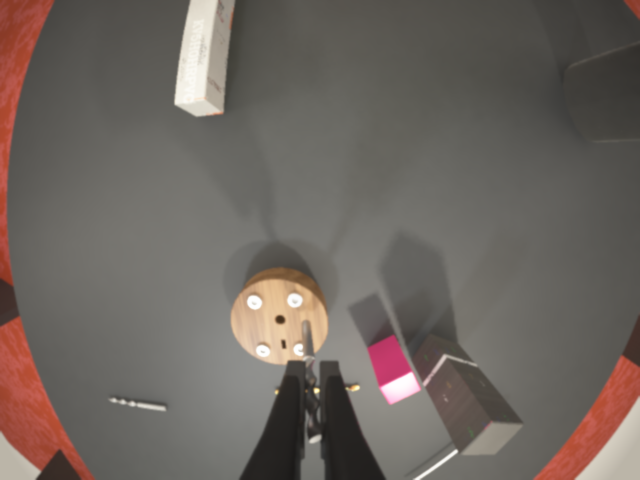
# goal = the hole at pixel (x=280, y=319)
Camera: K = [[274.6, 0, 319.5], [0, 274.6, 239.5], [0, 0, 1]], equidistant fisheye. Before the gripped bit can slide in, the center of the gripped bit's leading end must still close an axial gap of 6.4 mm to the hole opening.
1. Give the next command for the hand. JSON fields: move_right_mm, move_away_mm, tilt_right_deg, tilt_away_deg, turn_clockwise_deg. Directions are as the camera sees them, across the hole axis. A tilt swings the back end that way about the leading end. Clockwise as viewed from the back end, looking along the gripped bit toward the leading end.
{"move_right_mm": -12.6, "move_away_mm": 3.7, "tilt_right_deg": -4, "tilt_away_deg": 0, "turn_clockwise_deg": 0}
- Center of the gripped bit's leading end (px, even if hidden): (306, 323)
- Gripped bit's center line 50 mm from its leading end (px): (312, 397)
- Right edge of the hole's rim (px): (285, 320)
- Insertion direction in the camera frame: [-0.02, -0.19, 0.98]
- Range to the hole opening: 13.8 cm
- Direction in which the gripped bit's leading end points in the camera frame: [-0.08, -0.20, 0.98]
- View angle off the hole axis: 29°
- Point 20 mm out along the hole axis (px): (275, 341)
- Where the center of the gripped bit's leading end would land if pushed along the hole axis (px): (306, 317)
